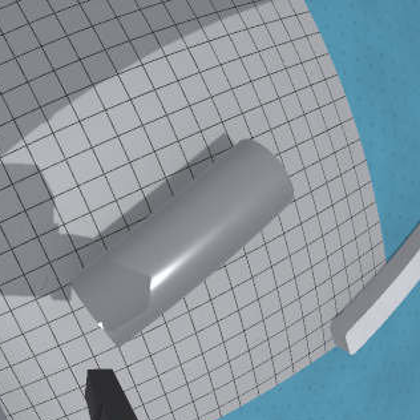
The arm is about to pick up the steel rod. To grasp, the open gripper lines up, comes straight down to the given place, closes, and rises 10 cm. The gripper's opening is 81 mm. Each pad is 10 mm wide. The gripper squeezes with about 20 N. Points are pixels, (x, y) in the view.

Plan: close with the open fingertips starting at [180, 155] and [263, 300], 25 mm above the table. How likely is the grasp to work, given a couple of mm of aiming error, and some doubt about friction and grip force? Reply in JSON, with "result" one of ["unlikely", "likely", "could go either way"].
{"result": "unlikely"}
